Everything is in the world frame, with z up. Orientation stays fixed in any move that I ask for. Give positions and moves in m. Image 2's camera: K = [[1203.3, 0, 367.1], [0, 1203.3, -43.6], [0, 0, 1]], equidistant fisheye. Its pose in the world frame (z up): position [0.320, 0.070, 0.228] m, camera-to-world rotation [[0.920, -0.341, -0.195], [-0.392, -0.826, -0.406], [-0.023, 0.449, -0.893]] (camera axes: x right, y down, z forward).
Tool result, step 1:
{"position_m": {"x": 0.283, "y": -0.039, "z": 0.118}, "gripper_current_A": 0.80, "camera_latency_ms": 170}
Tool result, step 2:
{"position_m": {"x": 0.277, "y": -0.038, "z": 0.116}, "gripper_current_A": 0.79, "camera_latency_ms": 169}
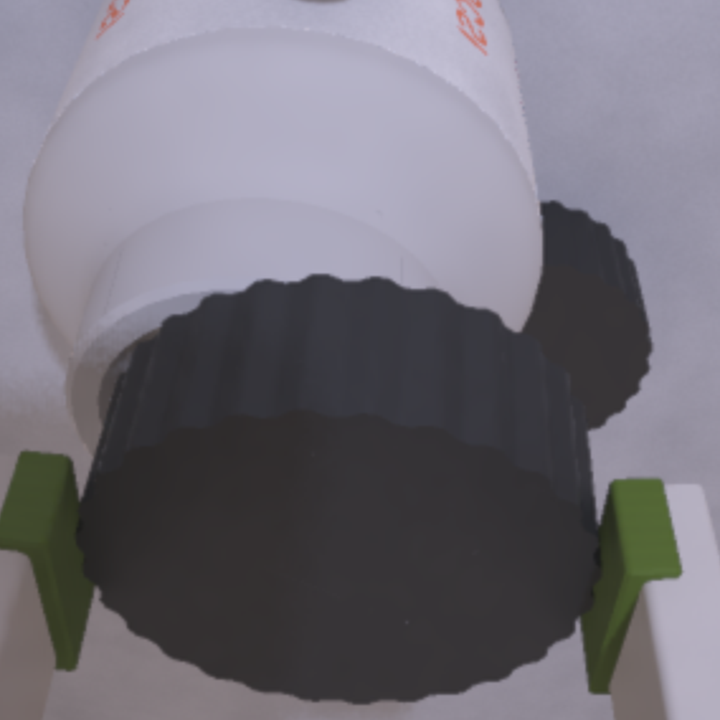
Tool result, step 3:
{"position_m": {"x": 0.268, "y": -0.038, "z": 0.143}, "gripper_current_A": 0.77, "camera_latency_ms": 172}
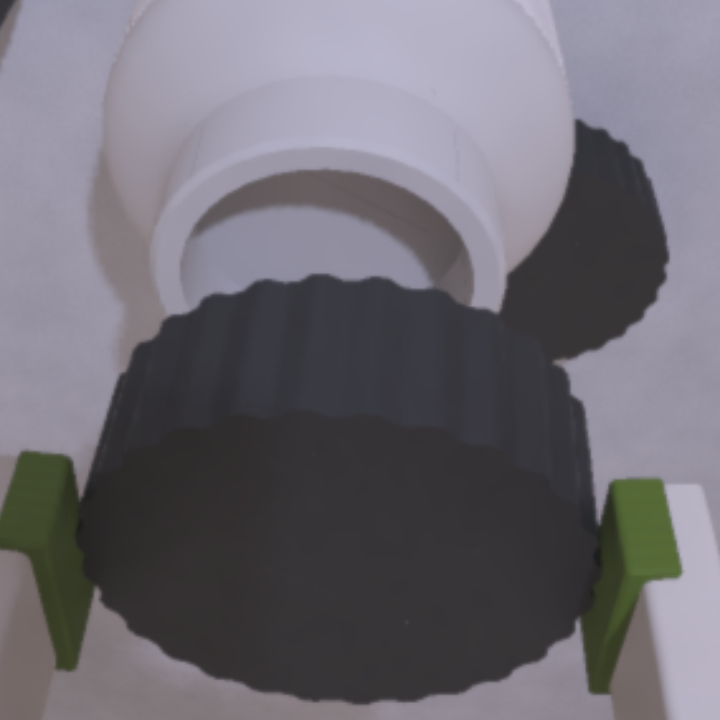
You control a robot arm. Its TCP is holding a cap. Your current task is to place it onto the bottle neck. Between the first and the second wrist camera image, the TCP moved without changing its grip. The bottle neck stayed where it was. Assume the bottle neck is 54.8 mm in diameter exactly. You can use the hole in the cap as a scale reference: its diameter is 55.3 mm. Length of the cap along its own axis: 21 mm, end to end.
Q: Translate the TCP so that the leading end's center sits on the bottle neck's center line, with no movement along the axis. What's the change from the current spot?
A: {"x": -0.006, "y": -0.002, "z": 0.000}

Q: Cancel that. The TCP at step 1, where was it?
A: {"x": 0.283, "y": -0.039, "z": 0.118}

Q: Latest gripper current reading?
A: 0.77 A
